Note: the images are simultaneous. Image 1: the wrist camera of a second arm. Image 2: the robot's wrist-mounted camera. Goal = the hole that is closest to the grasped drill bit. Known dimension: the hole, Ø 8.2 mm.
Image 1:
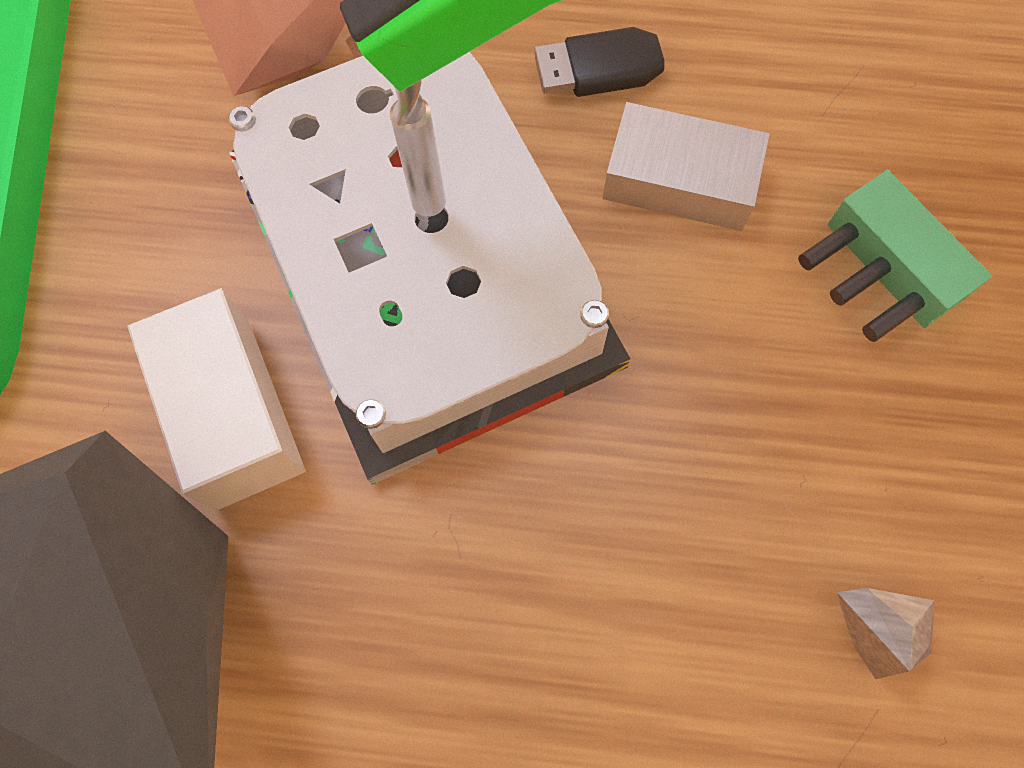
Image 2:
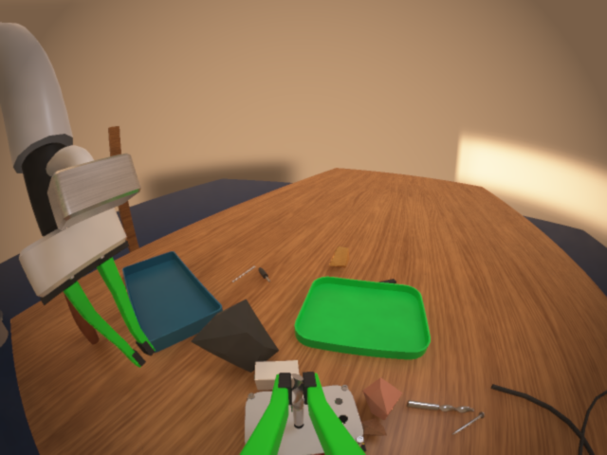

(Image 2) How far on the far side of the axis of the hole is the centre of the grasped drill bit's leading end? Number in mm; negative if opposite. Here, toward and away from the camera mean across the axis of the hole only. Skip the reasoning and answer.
-0.1
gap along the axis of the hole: 6.6 mm
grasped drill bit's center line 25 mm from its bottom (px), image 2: [298, 410]
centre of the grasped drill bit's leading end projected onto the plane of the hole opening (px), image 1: [432, 217]
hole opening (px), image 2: [298, 424]
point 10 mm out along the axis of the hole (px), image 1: [426, 195]
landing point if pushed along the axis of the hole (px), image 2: [298, 424]
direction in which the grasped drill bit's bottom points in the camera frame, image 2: [0.00, 0.93, 0.36]
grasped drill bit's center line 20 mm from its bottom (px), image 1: [418, 151]
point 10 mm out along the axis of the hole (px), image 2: [298, 420]
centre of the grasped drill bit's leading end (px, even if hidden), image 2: [298, 422]
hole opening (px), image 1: [431, 217]
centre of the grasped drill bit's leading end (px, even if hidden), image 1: [429, 203]
